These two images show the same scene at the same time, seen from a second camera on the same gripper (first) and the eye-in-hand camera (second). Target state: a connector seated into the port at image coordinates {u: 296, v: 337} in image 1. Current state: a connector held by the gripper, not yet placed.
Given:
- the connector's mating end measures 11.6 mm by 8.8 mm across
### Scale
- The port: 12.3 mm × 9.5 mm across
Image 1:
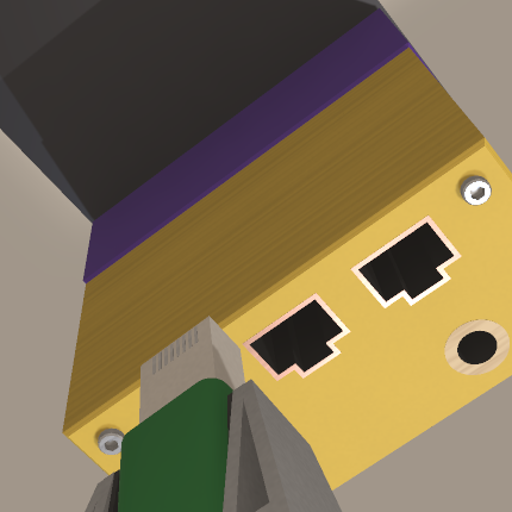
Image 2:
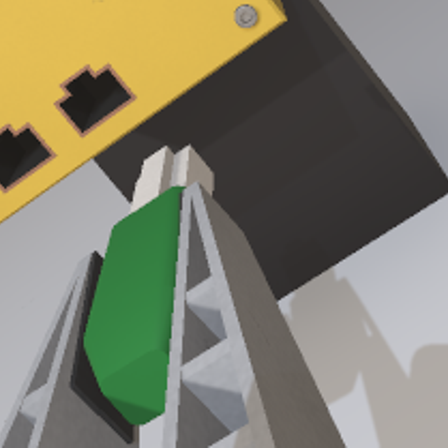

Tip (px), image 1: (190, 356)
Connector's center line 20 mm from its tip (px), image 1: (197, 467)
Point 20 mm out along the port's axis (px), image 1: (317, 435)
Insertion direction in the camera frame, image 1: [-0.05, -0.32, 0.95]
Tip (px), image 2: (175, 175)
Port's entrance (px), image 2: (95, 101)
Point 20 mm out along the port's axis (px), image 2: (73, 153)
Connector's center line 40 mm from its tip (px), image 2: (149, 373)
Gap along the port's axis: 13 mm
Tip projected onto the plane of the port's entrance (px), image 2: (179, 139)
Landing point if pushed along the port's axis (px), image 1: (188, 298)
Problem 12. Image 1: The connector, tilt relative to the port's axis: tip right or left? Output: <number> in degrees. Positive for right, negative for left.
-1.0
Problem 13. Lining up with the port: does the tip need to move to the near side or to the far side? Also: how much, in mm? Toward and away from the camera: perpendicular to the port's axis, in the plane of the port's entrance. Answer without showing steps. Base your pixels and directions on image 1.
Far side, 9 mm
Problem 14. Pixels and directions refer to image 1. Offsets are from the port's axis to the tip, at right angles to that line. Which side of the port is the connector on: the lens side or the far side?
the lens side
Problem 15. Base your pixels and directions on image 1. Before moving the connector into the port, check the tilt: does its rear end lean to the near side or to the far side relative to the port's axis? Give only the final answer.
Near side
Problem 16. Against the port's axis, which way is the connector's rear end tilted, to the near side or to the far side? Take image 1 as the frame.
Near side
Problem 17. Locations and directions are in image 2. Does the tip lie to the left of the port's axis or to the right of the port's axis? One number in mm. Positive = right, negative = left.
17
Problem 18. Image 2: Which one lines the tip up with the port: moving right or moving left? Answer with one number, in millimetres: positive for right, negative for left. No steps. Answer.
-17
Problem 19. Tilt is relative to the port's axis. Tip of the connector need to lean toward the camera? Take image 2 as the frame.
No
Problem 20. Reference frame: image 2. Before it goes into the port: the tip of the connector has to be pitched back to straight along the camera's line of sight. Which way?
Away from the lens
